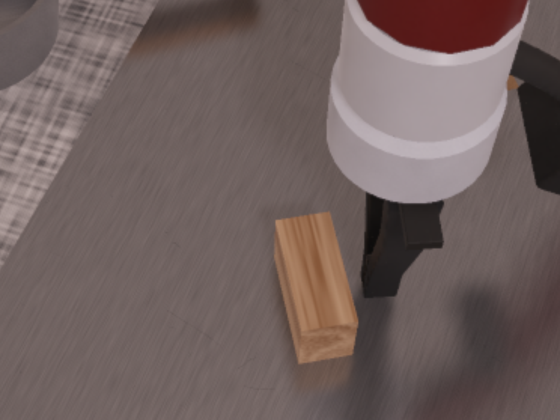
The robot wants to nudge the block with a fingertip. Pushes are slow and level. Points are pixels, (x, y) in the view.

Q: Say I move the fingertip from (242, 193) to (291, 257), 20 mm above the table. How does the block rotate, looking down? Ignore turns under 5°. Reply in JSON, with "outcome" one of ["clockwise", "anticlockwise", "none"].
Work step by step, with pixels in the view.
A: In the view, it goes mostly down.
The center of mass is at (314, 287).
The push's line passes through the center of mass.
Pushing down, through the center of mass, slides it with almost no turn.
Answer: {"outcome": "none"}
